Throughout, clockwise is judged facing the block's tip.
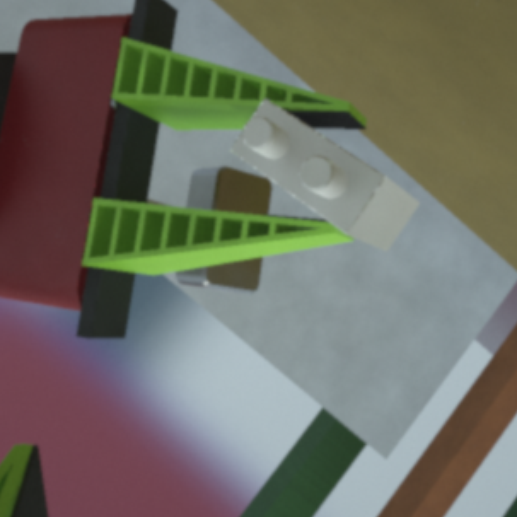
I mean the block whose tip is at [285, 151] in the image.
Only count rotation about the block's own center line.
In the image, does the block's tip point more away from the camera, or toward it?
toward

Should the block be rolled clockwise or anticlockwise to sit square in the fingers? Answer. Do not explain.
anticlockwise
